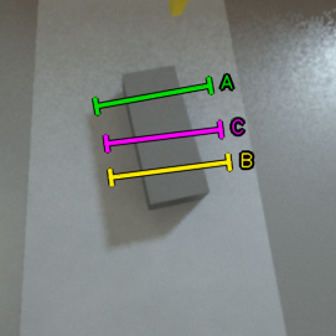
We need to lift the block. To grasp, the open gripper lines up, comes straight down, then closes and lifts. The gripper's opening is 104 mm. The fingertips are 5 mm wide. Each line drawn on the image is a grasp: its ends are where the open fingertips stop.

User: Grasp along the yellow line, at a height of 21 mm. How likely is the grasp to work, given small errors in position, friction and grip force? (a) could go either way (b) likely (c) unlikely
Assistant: b
